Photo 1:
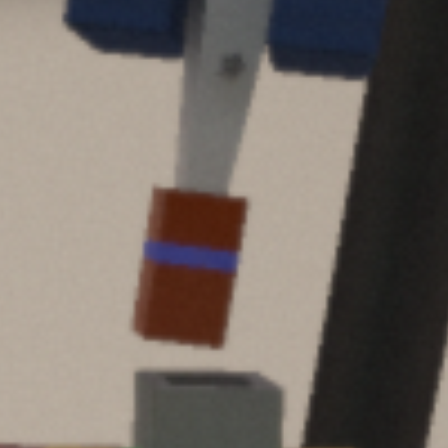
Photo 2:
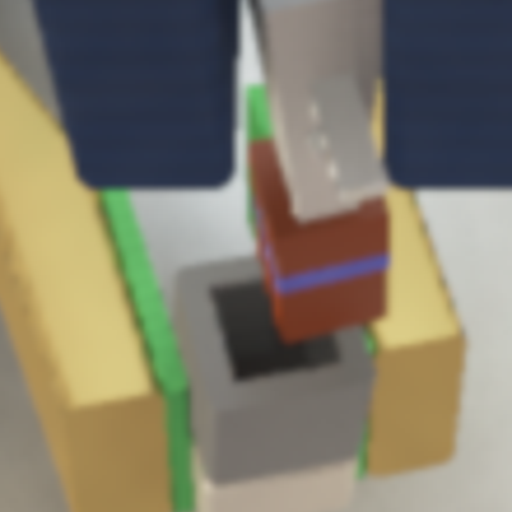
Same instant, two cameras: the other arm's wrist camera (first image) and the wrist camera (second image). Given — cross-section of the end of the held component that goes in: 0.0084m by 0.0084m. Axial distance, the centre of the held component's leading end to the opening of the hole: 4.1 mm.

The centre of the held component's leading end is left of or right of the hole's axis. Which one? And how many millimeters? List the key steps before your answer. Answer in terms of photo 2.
Tip at x=322, y=287, hole at x=275, y=324
Gap along the axis ≈ 4.1 mm
Pushed straight in, it lands at x=318, y=315
Its miss has a component of 41.3 px right
Scale that way ≈ 12.64 px/mm
Offset = 41.3 / 12.64 = 3.3 mm
=> Right, 3.3 mm
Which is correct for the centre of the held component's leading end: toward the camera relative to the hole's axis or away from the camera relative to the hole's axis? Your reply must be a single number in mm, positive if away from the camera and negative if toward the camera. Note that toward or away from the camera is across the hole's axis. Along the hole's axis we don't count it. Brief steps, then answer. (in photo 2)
Photo 2: tip at x=322, y=287, hole at x=275, y=324
Photo 1: tip at x=176, y=340, hole at x=207, y=379
Let g be the gap along the axis, d the offset away from photo 2's camera, and s the offset to the right in photo 2
s ≈ 3.3 mm
In photo 2 it looks 3.2 mm out along the axis: 0.52 g + 0.85 d - 0.02 s = 3.2
In photo 1 it looks 3.9 mm out along the axis: 0.99 g - 0.14 d + 0.02 s = 3.9
Solving: g = 4.1 mm, d = 1.4 mm
=> 1.4
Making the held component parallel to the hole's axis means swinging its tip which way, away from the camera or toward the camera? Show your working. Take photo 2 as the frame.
If it were straight, the held component would be seen about 32° from end-on
It's seen about 30° from end-on
Its tail end leans 32 - 30 = 2° toward the camera, so its tip points away from the camera
=> Toward
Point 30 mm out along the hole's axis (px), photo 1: x=224, y=84
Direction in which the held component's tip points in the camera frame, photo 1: [-0.13, 0.97, 0.19]
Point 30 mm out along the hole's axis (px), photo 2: x=302, y=85
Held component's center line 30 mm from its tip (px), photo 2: x=311, y=46
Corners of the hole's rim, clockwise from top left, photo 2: x=209, y=287, x=314, y=269, x=342, y=360, x=235, y=380
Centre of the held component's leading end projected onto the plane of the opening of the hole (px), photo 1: x=174, y=379
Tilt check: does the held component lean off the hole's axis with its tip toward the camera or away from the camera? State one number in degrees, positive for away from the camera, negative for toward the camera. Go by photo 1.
-1
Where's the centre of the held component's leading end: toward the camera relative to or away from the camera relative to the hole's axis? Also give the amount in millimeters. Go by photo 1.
Toward, 0.8 mm
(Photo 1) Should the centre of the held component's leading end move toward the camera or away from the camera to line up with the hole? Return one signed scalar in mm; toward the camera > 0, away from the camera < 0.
-0.8
